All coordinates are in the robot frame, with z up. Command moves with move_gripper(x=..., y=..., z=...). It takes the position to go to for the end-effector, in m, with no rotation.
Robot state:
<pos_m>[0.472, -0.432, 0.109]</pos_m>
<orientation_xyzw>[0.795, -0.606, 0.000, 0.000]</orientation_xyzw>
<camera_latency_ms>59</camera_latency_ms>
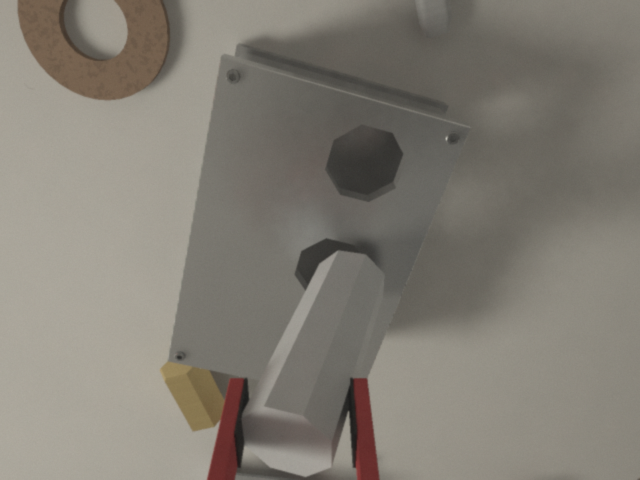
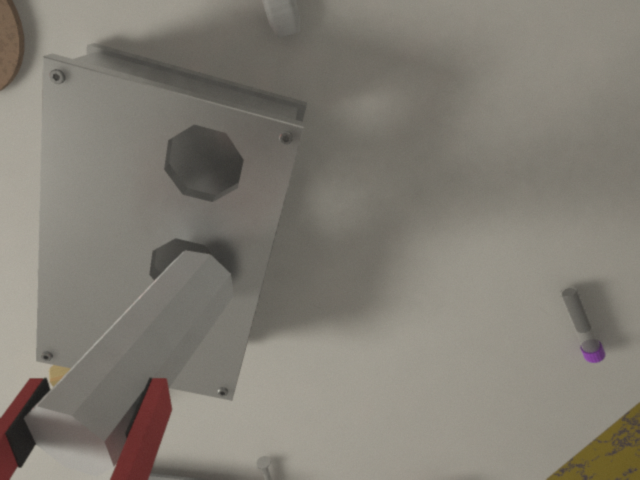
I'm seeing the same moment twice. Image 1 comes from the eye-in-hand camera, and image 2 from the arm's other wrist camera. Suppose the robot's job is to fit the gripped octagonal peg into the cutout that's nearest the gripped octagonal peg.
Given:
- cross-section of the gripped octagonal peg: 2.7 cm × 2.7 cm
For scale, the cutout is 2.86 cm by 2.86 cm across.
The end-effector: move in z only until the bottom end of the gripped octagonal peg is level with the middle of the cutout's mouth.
move_gripper(x=0.472, y=-0.432, z=0.103)
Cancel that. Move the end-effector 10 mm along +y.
move_gripper(x=0.472, y=-0.422, z=0.109)
